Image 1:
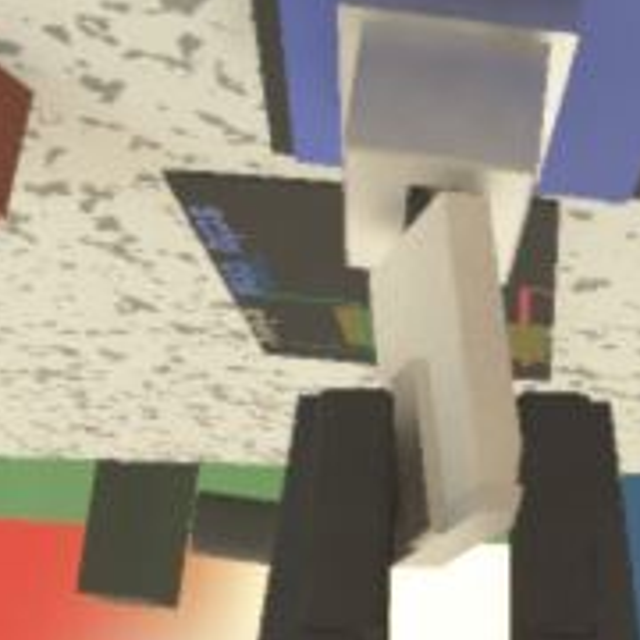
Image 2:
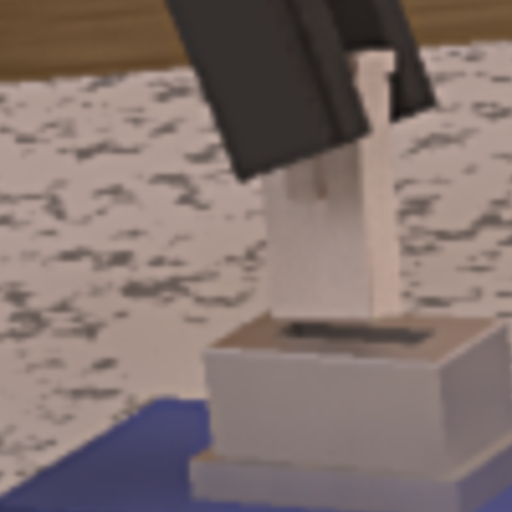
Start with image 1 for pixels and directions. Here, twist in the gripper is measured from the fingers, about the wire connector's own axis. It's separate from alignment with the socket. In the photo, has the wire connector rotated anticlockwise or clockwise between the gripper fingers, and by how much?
It has rotated 24° clockwise between the fingers.

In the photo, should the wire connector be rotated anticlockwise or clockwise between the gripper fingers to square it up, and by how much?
It should be rotated 24° anticlockwise between the fingers.

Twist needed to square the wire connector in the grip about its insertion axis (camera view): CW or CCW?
CCW

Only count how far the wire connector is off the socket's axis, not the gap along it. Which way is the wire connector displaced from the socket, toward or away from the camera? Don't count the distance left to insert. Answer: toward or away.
toward

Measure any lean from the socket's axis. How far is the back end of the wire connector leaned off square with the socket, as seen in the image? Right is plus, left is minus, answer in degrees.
12°

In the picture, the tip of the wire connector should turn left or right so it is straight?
right

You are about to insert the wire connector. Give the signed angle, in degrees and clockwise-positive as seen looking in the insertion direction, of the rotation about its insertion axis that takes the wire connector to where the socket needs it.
-21°

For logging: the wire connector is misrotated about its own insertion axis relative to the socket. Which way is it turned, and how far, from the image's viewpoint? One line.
clockwise 21 degrees

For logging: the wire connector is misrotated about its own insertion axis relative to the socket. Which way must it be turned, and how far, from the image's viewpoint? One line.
counterclockwise 21 degrees

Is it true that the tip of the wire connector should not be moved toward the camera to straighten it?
No

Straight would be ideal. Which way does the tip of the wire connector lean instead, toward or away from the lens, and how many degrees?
Away from the lens, 5°

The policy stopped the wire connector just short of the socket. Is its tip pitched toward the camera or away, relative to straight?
Its tip is pitched away from the camera.
